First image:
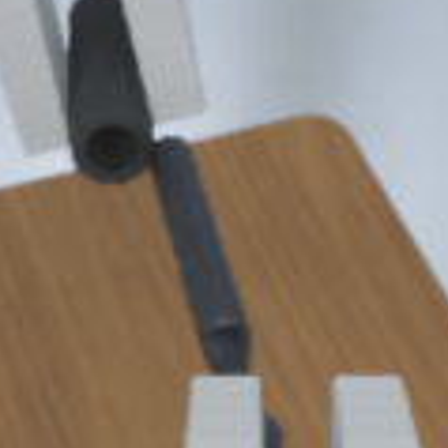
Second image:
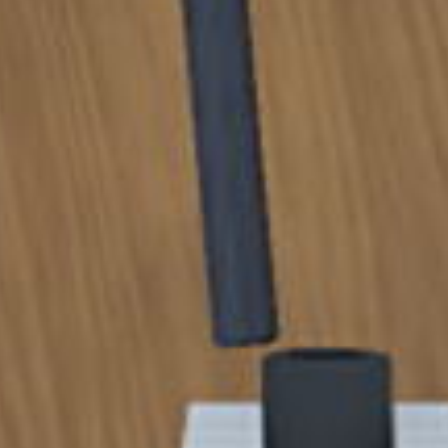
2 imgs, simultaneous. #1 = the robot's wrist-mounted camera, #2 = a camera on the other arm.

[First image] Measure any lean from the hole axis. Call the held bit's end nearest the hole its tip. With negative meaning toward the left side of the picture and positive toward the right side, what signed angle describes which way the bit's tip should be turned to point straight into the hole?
+6°
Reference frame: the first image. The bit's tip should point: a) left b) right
b
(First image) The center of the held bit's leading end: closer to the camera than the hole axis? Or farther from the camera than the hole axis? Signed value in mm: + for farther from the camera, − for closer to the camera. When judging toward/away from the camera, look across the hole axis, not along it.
+0.7
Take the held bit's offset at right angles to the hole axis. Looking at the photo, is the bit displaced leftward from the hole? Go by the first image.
No
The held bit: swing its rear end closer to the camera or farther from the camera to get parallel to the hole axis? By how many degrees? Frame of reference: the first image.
5 degrees closer
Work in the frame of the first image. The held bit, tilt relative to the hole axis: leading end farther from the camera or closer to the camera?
closer
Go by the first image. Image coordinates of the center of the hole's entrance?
[112, 149]
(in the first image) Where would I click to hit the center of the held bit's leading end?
[168, 151]
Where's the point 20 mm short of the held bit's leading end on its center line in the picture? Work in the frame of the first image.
[197, 244]
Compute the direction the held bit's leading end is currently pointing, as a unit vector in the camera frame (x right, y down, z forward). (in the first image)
[-0.19, -0.64, 0.75]
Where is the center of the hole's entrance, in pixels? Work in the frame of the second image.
[326, 354]
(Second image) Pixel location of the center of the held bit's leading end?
[246, 346]
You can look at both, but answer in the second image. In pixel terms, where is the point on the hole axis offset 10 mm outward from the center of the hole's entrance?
[327, 241]
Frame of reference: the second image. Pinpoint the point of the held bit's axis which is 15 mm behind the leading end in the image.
[231, 179]
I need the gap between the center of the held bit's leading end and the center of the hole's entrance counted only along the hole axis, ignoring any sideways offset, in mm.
0.5
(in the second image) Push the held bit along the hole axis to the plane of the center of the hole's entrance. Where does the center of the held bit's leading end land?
[246, 351]
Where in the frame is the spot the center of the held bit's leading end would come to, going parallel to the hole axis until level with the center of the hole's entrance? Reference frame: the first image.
[168, 149]
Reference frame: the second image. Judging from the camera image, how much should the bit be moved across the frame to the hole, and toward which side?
7.2 mm toward the right
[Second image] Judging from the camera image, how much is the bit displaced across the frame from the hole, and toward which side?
7.2 mm toward the left
